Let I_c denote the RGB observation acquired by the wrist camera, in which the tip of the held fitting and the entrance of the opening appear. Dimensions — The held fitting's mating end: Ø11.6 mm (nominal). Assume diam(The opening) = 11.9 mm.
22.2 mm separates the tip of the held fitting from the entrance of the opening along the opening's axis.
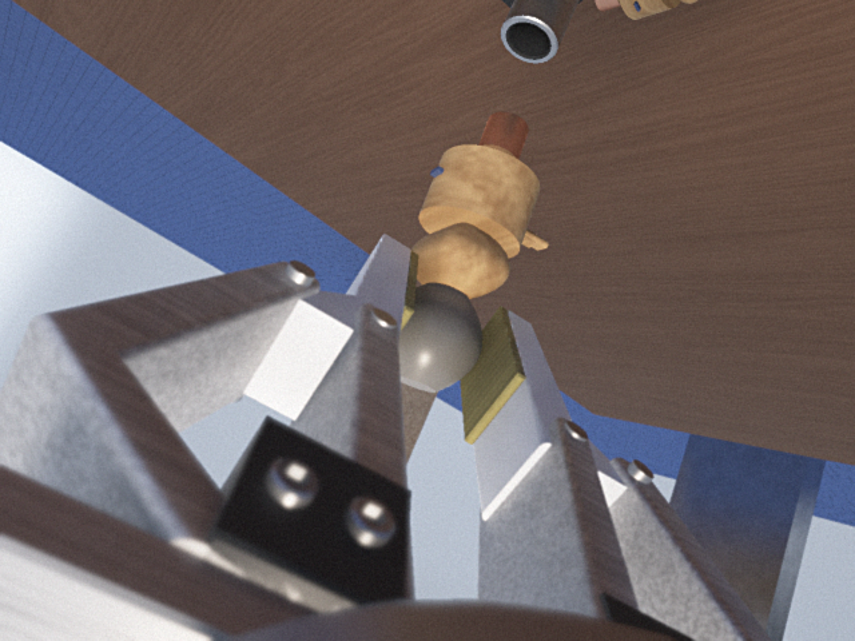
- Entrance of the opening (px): (528, 41)
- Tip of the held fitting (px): (508, 124)
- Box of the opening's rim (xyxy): [507, 23, 549, 58]
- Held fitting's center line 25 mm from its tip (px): (479, 203)
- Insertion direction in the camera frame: [0.39, -0.88, 0.26]
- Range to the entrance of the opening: 18.7 cm
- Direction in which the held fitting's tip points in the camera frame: [0.34, -0.91, 0.24]
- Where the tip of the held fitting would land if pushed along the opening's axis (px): (537, 61)

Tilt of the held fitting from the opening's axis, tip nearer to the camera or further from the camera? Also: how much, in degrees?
1 degree nearer

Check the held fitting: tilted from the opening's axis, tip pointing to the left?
Yes

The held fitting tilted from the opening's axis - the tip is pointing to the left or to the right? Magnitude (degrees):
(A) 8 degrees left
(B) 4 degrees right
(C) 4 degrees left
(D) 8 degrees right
C

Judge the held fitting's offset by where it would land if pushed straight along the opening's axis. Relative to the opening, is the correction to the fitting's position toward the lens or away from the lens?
Toward the lens

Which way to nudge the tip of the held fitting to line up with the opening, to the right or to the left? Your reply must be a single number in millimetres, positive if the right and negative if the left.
-5

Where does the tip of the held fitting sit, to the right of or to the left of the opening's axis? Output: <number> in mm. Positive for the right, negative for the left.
5
